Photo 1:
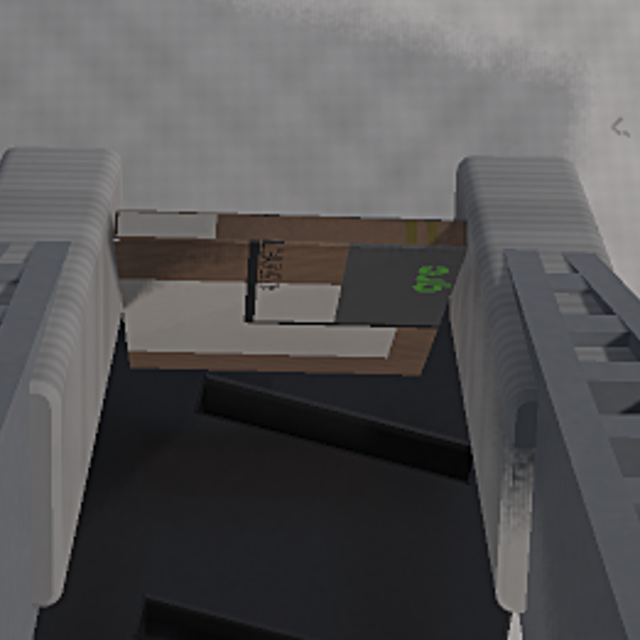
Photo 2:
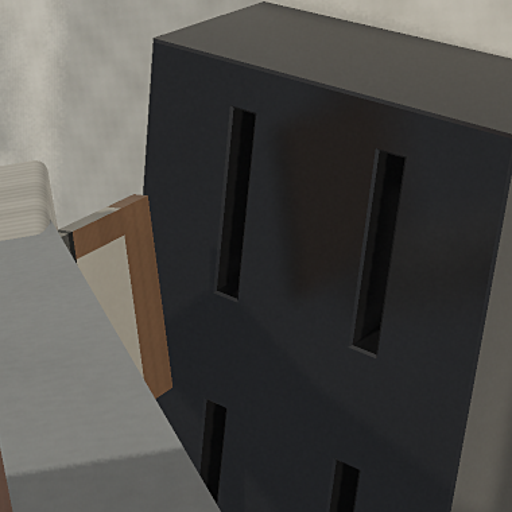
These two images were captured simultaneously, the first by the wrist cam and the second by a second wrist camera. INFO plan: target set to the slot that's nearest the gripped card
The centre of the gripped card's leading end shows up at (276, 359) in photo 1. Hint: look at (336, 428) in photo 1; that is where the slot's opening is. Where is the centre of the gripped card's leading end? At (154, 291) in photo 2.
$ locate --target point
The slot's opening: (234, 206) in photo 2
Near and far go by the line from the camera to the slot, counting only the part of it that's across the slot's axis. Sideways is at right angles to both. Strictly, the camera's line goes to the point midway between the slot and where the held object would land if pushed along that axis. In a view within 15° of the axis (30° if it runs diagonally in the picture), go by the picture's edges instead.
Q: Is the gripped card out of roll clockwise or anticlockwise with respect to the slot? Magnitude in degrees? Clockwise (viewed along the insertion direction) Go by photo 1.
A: 13 deg anticlockwise

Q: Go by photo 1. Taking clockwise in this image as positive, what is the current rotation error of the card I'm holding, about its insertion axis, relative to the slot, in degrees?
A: -13°

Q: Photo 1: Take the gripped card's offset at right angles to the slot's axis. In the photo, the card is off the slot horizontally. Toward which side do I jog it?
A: The right side

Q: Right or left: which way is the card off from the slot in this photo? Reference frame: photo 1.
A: It's off to the left.

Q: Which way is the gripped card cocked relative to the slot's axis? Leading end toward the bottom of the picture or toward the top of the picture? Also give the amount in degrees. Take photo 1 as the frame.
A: 1 deg down

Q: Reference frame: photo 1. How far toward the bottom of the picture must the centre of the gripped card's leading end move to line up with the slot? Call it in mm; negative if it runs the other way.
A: 2

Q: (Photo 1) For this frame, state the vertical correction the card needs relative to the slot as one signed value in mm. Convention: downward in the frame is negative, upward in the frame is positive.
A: -2 mm
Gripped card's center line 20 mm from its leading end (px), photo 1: (285, 284)
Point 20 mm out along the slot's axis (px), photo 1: (354, 371)
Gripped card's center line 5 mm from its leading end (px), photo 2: (128, 306)
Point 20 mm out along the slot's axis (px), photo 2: (136, 258)
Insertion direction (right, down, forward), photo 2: [0.65, -0.25, 0.71]
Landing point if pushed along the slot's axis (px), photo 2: (224, 251)
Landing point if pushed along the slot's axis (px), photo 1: (269, 402)
